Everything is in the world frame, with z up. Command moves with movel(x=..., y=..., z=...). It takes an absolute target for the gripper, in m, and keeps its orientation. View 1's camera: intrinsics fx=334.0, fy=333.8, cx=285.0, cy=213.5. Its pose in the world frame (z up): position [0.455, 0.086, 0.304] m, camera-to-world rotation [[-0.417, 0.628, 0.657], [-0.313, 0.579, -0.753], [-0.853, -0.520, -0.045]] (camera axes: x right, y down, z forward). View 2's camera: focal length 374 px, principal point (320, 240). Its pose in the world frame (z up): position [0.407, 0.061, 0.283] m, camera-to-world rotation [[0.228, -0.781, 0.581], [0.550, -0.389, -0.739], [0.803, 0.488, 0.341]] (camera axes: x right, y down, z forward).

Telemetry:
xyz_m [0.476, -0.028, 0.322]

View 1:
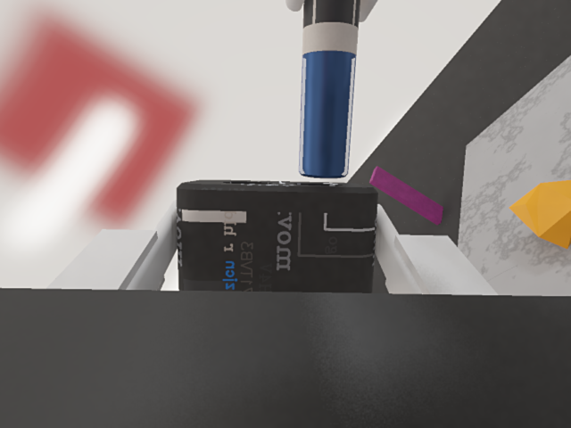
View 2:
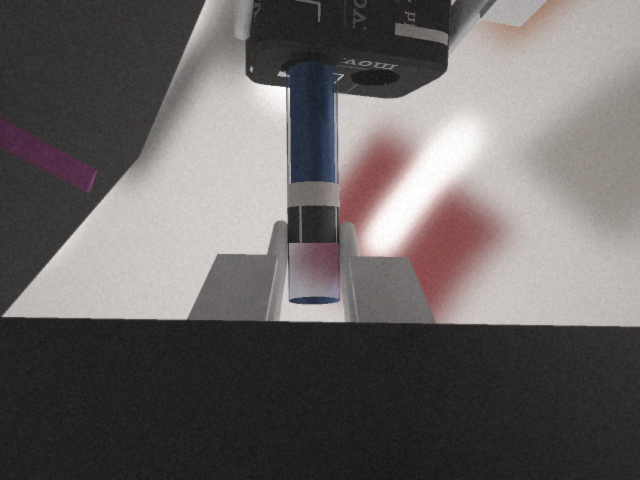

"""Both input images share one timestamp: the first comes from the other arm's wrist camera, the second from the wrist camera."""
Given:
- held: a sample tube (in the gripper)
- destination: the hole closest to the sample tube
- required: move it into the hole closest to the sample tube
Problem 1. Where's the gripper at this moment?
[0.476, -0.028, 0.322]
